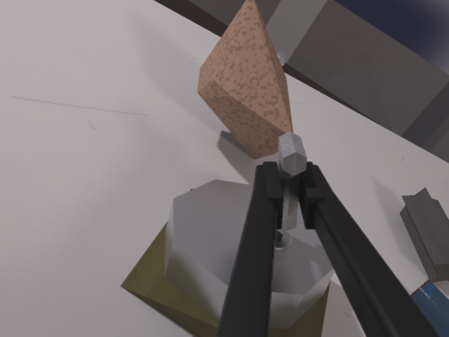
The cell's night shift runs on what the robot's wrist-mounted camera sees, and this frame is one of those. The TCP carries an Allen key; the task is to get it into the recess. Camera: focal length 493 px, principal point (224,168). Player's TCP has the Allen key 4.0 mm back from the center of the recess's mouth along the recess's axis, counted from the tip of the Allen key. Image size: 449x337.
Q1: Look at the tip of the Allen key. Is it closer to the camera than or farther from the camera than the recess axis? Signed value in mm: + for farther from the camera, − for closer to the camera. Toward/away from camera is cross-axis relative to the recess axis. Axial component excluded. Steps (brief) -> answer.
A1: Leading end at (285,225), recess at (272,234)
Gap along the axis ≈ 4.0 mm
Pushed straight in, it lands at (281,233)
Its miss has a component of 4.3 px farther from the camera
Scale that way ≈ 1.62 px/mm
Offset = 4.3 / 1.62 = 2.7 mm
Final answer: 2.7

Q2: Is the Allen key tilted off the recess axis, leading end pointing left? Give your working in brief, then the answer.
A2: Leading end at (285,225)
30 mm back along its center line: (290,151)
If it were straight, that would be at (312,155)
The difference has a component of 22.1 px left
At about 3.05 px/mm, that's 22.1 / 3.05 = 7.2 mm
Its rear end leans asin(7.2 / 30) = 14° that way, so its leading end points right
Final answer: No

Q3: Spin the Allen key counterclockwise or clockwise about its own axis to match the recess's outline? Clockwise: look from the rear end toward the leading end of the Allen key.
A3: Clockwise
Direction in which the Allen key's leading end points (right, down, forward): [0.00, 0.88, 0.48]
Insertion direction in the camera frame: [-0.24, 0.83, 0.51]
